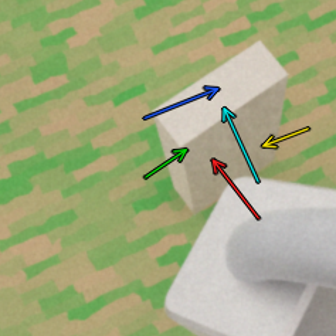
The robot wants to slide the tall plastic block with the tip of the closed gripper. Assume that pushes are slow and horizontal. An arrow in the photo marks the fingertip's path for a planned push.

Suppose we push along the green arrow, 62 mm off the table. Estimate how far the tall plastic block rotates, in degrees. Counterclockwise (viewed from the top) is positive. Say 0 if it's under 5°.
0
